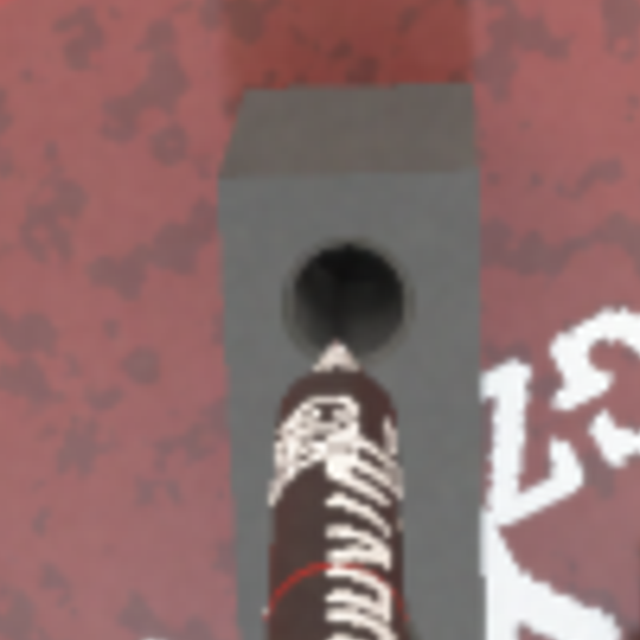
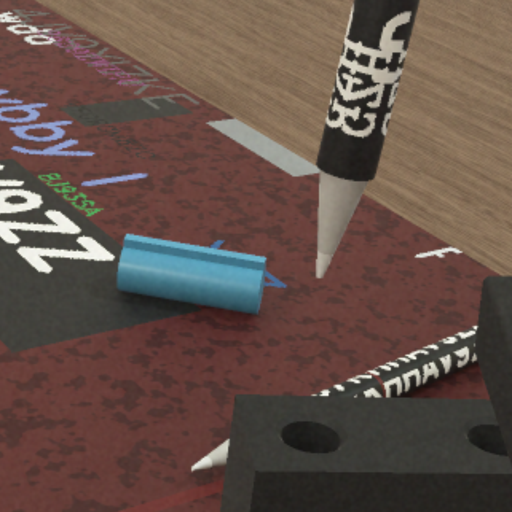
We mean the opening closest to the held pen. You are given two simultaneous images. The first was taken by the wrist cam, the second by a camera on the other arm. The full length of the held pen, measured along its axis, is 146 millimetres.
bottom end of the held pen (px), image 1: (337,349)
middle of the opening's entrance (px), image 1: (348,304)
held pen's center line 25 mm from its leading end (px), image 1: (336,449)
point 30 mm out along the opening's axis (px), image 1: (339,381)
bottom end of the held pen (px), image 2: (319,277)
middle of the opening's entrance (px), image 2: (311,432)
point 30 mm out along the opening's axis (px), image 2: (336,282)
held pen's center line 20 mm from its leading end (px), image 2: (346,165)
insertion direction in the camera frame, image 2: [-0.10, 0.88, 0.46]
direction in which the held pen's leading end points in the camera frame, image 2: [-0.18, 0.89, 0.42]
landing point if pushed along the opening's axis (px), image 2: (295,432)
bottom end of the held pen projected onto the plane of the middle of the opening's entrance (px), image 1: (346,272)
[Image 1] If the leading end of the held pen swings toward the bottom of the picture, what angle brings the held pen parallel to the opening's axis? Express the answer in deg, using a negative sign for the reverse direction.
5
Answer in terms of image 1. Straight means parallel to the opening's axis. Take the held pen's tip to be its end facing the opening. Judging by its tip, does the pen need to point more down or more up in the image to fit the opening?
down
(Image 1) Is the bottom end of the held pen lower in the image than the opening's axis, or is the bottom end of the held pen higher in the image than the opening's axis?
higher
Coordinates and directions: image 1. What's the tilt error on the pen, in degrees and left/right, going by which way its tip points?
2° left
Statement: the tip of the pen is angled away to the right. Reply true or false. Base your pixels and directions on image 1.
false
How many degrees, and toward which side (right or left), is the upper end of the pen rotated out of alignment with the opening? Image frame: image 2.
4° to the right
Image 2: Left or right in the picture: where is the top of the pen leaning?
Right
